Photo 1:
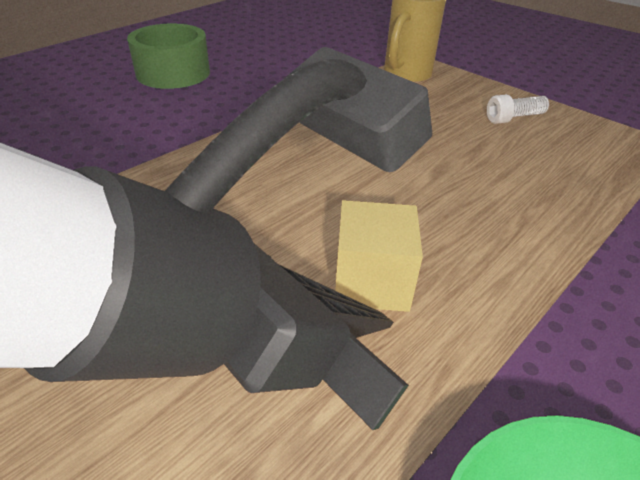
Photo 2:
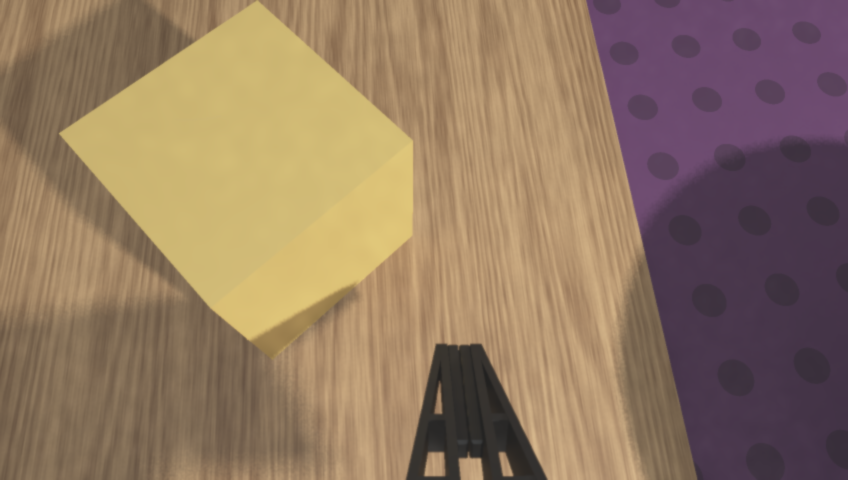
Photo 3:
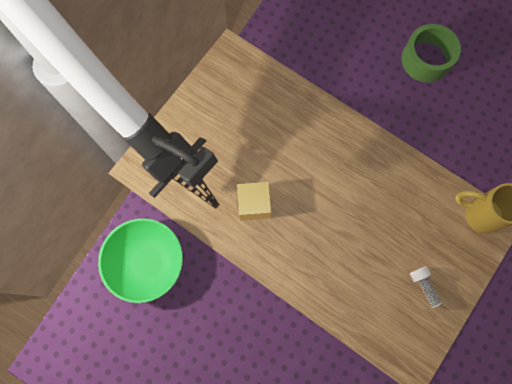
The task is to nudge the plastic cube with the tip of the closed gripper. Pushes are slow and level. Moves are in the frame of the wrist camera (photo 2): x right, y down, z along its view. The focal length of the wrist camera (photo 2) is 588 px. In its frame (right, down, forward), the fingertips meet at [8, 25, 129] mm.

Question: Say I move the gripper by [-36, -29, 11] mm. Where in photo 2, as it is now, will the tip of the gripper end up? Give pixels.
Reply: [303, 222]

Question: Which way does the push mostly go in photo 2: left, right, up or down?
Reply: left

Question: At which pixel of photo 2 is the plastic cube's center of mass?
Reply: [265, 192]

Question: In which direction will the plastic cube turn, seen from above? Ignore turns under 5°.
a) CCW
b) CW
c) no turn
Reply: c

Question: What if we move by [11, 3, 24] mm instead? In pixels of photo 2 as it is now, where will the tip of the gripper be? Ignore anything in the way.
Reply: [496, 345]
